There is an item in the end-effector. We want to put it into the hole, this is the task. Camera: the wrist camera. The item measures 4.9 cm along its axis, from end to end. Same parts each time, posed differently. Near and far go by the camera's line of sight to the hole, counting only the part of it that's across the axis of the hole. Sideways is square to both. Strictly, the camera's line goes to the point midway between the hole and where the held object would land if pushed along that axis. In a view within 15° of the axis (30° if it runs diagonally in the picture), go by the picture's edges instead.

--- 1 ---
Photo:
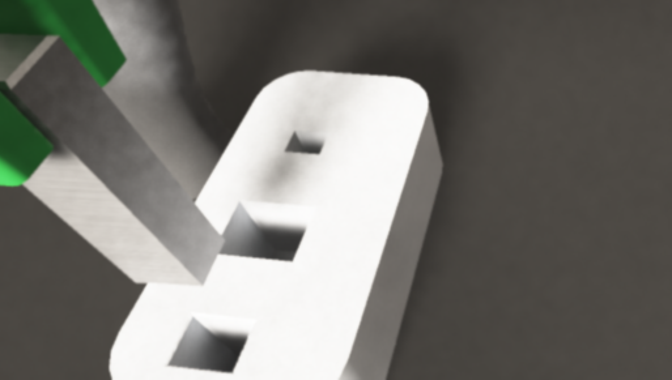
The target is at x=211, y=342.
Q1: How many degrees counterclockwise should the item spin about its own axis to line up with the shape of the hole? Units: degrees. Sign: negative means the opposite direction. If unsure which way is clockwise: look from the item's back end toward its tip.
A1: -2.4
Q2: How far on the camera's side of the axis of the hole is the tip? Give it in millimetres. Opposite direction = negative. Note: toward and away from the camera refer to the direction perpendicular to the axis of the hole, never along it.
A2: -6
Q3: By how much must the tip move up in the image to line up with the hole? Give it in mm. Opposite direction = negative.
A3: -5

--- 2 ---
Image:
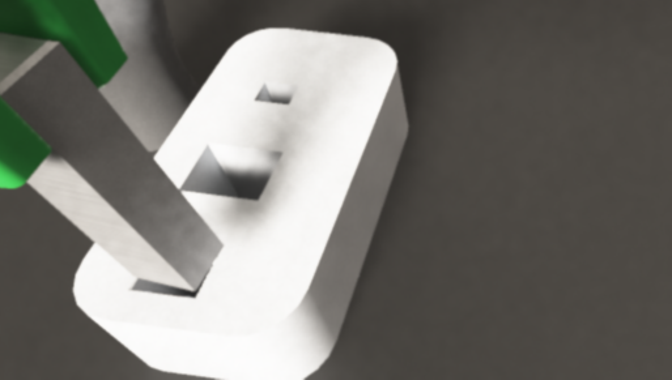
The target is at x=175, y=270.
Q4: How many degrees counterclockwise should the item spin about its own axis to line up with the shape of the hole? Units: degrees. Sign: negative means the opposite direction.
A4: 6.3
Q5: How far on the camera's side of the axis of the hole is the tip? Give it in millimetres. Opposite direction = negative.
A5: 7
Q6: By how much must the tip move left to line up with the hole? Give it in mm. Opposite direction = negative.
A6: 1

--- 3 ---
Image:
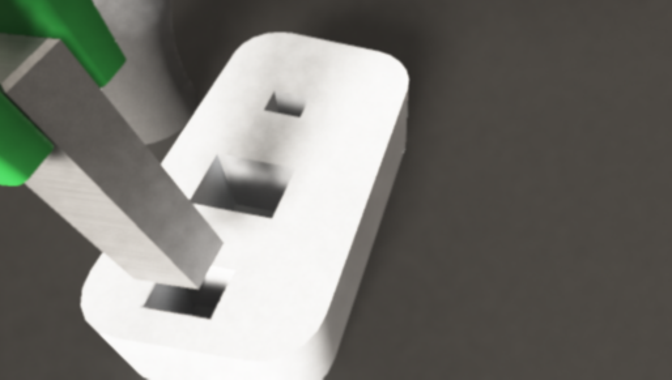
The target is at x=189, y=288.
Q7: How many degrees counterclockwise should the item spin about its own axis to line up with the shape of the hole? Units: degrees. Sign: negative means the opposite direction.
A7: 2.1
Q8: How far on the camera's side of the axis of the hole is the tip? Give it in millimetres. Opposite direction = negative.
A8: 1
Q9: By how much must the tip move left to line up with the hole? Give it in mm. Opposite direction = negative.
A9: 1

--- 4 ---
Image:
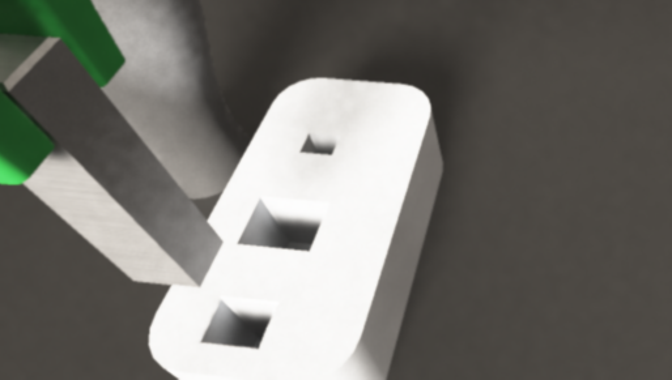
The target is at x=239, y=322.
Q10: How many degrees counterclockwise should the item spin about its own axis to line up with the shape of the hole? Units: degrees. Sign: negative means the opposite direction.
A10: 0.0
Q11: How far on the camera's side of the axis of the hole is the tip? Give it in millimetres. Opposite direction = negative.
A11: 0
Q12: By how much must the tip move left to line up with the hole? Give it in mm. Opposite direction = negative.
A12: 0
